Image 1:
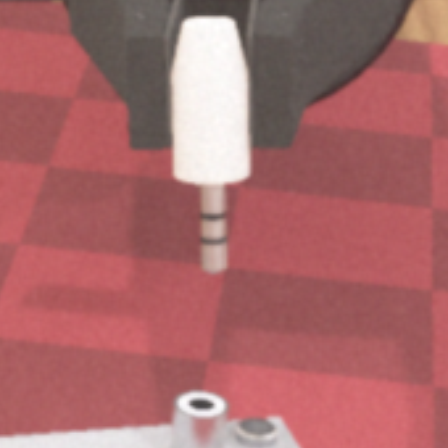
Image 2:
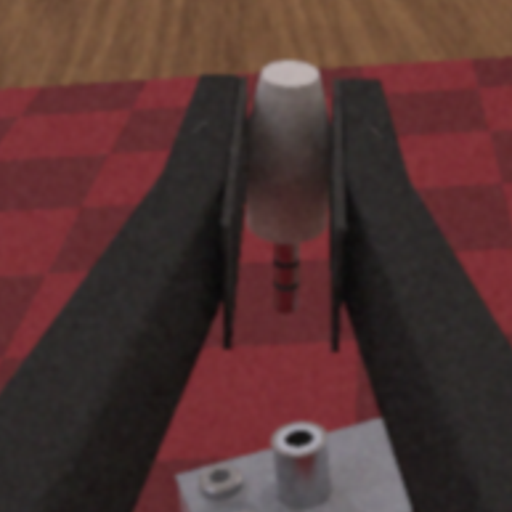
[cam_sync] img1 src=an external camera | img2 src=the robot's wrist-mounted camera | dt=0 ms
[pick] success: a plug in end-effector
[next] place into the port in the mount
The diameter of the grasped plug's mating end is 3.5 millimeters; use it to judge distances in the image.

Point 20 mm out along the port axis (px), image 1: [213, 277]
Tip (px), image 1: [214, 270]
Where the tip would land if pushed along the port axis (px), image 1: [201, 404]
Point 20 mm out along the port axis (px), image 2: [286, 315]
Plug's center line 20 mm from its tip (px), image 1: [211, 130]
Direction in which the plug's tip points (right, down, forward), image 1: [0.02, 0.96, 0.29]
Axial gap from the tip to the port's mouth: 21.1 mm
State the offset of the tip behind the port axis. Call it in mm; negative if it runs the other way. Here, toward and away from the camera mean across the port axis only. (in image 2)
0.0
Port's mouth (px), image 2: [299, 438]
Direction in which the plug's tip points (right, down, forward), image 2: [-0.04, 0.85, 0.52]
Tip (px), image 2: [285, 309]
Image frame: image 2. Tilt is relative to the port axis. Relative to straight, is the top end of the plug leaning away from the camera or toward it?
It leans 8 degrees toward the camera.
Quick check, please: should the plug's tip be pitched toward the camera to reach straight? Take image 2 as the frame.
Yes
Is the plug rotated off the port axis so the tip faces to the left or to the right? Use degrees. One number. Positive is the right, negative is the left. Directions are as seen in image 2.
-6
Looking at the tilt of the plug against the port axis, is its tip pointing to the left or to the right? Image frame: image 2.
Left
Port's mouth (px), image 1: [201, 404]
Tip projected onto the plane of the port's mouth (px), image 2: [299, 438]
